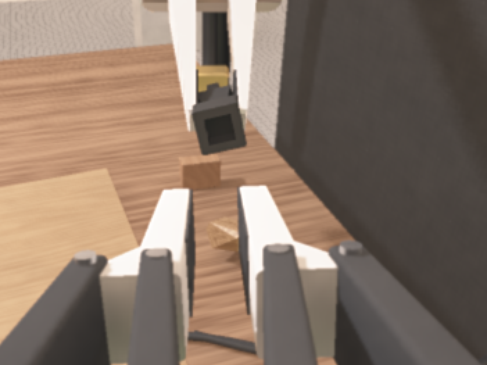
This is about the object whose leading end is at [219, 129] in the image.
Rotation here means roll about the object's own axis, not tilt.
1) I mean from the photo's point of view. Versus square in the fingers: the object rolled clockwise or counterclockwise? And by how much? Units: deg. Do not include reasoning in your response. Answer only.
13.0 deg counterclockwise
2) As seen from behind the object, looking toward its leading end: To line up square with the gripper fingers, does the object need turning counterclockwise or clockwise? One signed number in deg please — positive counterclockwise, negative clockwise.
13.0
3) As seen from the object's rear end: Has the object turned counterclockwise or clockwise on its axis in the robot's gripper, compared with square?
clockwise
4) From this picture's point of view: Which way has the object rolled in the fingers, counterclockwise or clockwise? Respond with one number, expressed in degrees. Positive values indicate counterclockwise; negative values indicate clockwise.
13.0
